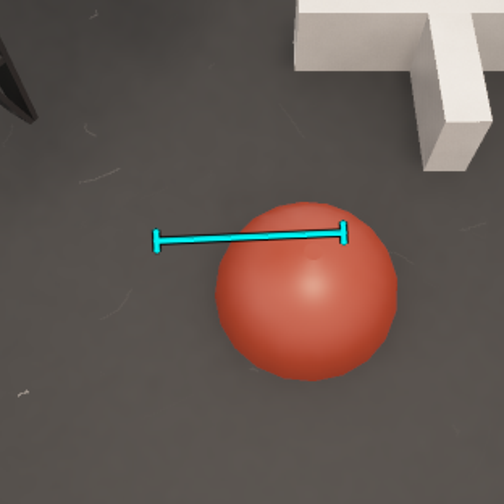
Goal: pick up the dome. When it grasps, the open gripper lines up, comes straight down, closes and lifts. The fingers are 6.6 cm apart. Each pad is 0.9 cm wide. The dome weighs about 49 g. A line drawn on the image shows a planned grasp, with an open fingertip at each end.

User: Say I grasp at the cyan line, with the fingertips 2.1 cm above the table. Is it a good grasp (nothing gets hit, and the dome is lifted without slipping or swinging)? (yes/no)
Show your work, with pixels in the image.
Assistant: Open fingertips: (156, 241) and (343, 232)
Way in: a finger hits the dome at (348, 232).
Answer: no
